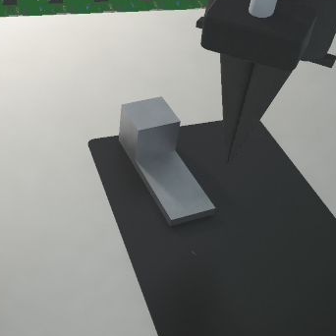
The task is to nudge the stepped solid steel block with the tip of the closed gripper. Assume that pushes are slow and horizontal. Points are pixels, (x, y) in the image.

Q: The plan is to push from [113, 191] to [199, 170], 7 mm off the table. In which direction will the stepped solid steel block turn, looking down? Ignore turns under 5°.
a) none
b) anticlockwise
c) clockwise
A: b
